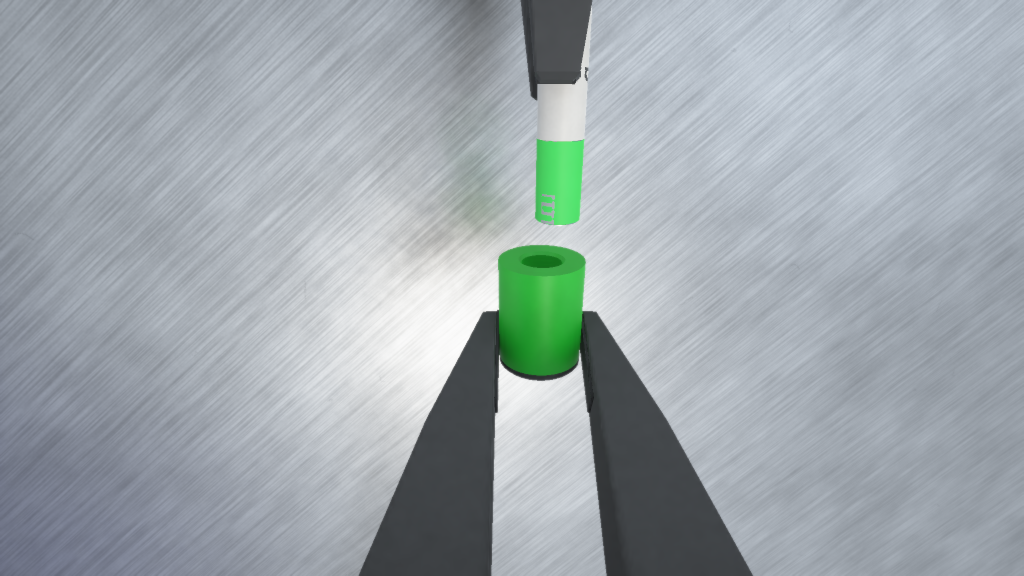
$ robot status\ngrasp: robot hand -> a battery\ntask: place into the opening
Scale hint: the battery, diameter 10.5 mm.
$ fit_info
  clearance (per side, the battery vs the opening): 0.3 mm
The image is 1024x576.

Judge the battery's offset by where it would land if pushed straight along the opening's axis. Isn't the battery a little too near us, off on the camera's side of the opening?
Yes

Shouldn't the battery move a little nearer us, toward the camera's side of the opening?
No

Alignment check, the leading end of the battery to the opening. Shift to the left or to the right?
Left

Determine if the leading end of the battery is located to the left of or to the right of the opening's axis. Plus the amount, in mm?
4 mm right

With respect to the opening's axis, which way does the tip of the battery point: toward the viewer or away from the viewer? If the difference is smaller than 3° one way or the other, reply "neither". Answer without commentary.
neither

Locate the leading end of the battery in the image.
[557, 219]

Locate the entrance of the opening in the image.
[541, 259]

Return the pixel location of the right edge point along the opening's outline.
[562, 259]

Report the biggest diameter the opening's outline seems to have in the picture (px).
41

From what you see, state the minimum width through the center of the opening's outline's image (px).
15

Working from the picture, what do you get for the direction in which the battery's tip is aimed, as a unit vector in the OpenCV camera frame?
[0.00, 0.91, 0.41]

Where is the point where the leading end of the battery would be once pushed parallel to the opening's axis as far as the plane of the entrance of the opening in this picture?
[554, 275]

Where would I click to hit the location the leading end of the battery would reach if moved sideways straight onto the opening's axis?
[543, 207]
